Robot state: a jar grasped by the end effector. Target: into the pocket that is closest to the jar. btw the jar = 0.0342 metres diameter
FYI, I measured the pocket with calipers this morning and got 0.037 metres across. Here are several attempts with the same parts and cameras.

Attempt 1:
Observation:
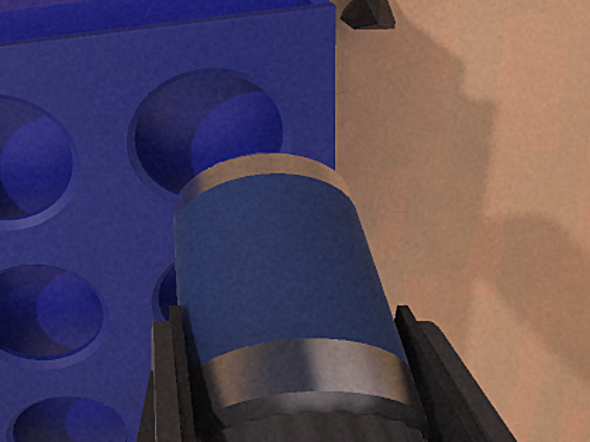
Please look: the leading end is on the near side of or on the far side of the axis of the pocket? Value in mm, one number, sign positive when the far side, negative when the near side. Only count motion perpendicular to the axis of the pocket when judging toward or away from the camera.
-3.6
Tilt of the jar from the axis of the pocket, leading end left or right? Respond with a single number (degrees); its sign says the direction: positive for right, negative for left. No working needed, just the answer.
5
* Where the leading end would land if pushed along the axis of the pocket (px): (234, 123)
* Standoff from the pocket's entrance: 29.5 mm

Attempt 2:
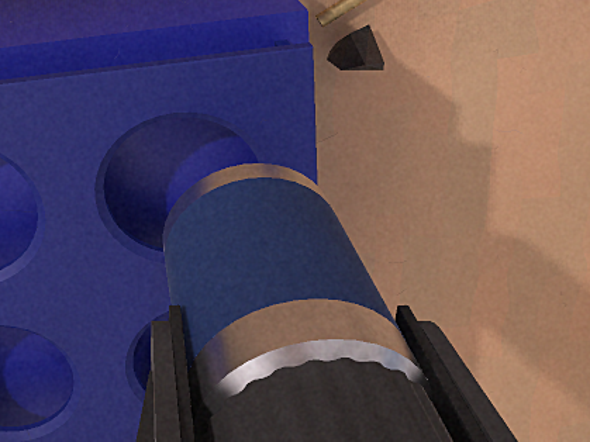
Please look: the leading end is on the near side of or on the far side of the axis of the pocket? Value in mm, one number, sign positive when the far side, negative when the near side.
-0.1
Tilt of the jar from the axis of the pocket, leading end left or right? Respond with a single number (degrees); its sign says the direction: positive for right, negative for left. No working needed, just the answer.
-2
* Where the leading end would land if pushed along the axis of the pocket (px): (232, 182)
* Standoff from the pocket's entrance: 16.4 mm

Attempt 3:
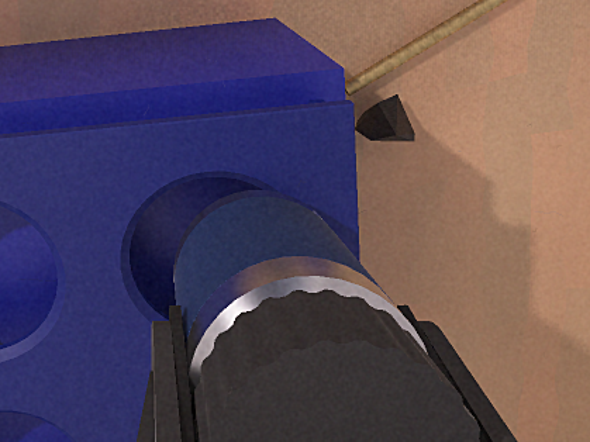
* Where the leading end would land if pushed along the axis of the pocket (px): (251, 255)
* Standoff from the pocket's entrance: 4.9 mm
